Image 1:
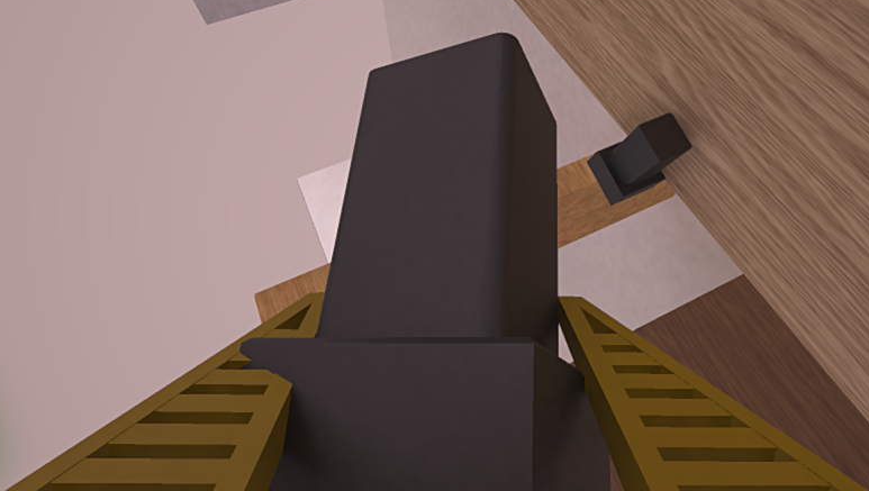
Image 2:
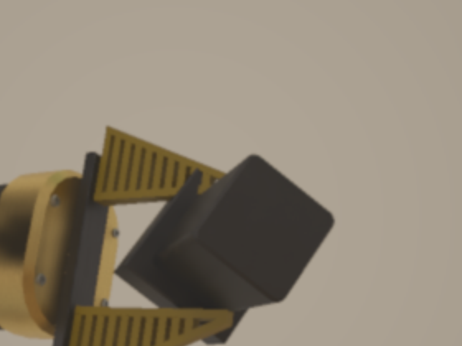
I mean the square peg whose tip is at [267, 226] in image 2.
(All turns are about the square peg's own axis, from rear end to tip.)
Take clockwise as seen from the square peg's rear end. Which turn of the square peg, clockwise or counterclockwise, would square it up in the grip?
Clockwise

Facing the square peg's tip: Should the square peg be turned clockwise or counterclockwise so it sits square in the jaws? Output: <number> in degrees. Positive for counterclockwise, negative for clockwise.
27.8

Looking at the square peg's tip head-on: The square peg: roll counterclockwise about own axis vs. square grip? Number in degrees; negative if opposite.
-27.8
